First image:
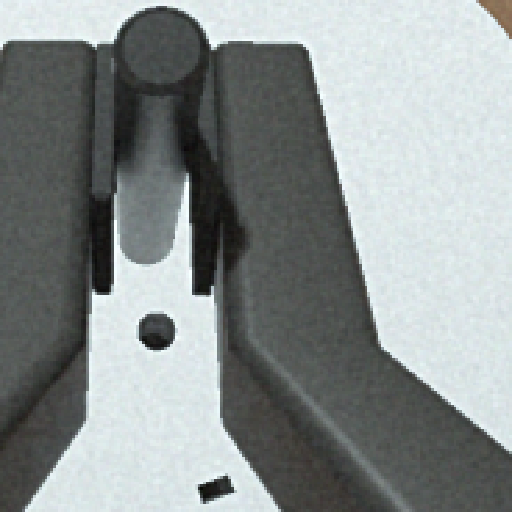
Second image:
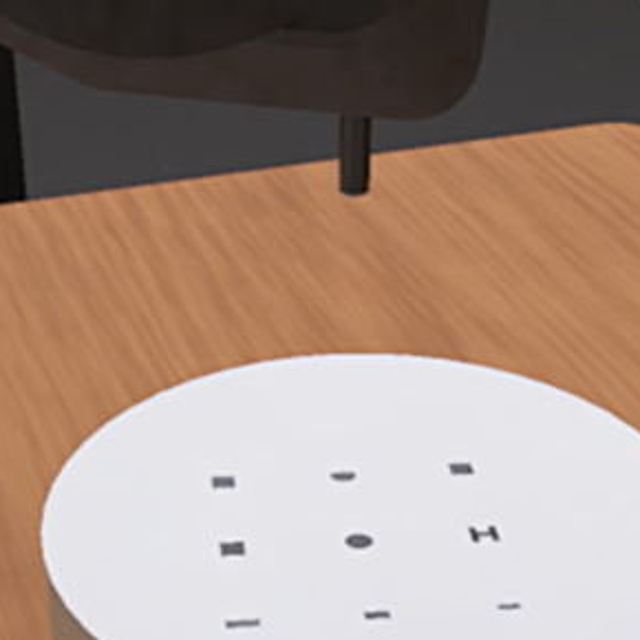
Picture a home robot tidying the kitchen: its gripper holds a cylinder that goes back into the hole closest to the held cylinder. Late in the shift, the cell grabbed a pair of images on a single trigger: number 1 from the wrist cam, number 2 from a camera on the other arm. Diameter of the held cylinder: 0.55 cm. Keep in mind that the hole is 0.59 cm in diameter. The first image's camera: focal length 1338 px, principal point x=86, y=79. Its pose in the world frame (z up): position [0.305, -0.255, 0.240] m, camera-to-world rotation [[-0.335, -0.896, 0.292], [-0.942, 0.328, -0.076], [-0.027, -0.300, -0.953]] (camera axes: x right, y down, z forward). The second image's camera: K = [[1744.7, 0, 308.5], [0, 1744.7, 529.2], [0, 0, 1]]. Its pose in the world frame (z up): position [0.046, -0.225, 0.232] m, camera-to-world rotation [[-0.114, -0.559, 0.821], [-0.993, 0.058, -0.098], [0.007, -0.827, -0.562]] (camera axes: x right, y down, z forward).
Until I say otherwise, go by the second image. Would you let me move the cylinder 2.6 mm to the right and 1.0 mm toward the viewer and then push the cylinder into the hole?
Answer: Yes. It's already straight, so go ahead.
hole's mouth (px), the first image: x=156, y=331
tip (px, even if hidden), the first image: x=145, y=238
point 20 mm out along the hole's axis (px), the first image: x=160, y=313
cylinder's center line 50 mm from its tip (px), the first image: x=158, y=91
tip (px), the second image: x=354, y=192
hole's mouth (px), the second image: x=359, y=541
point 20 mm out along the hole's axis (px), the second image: x=361, y=454
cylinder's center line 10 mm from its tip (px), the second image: x=355, y=137
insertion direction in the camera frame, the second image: [-0.01, 0.83, 0.56]
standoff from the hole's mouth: 73.1 mm
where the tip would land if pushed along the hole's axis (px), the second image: x=346, y=538
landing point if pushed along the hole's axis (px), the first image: x=138, y=328
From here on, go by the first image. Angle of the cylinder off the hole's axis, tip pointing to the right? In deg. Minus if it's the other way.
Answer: 0
